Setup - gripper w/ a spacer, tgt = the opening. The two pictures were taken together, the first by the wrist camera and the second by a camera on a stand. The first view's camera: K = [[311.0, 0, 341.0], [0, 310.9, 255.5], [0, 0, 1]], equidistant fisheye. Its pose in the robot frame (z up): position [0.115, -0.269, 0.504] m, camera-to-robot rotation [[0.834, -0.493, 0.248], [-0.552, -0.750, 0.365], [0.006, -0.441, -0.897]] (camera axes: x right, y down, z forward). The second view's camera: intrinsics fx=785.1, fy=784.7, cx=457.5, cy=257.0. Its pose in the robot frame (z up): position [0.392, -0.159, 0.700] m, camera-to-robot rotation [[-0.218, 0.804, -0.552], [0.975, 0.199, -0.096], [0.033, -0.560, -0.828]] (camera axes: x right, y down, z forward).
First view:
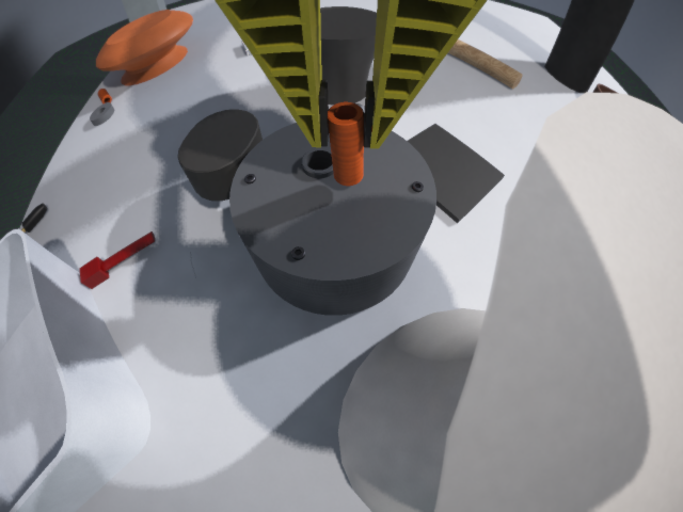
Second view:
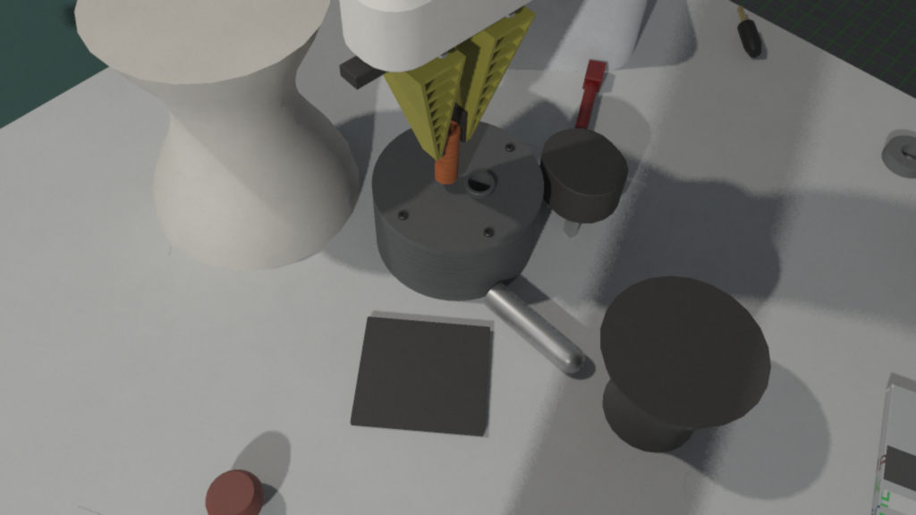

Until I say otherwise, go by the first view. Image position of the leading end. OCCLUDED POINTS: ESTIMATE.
(348, 174)
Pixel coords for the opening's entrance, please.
(319, 160)
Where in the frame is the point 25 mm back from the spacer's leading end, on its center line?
(345, 124)
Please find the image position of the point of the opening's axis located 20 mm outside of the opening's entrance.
(316, 121)
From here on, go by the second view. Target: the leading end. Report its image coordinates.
(446, 175)
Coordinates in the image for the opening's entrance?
(479, 182)
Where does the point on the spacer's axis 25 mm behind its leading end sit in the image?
(447, 136)
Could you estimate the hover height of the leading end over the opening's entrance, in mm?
4.0 mm
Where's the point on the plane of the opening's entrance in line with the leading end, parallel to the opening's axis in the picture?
(446, 181)
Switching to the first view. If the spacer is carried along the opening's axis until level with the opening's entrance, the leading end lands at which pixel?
(348, 181)
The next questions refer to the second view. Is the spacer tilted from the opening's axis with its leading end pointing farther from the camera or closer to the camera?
closer
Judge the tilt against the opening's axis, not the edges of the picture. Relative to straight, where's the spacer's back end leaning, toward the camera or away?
It's leaning away from the camera.
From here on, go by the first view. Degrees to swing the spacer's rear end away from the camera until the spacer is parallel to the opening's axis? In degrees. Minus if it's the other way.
3
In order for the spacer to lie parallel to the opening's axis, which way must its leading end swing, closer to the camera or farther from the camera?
closer
